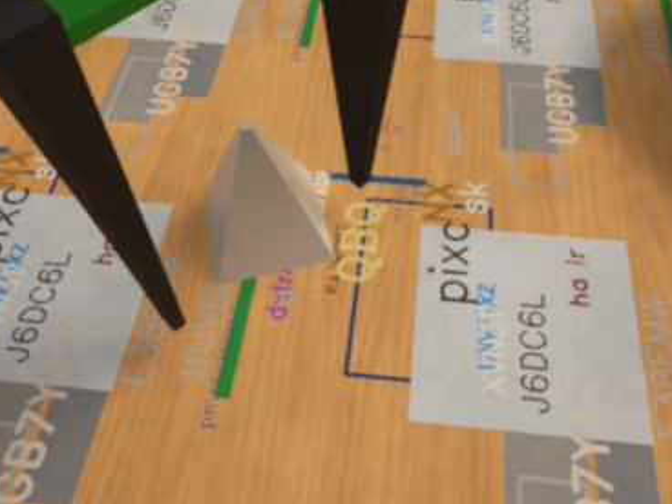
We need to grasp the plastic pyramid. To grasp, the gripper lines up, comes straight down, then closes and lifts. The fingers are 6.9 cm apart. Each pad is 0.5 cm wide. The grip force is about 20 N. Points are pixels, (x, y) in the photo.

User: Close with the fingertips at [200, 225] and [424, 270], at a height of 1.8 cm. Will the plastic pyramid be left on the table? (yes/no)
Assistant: yes
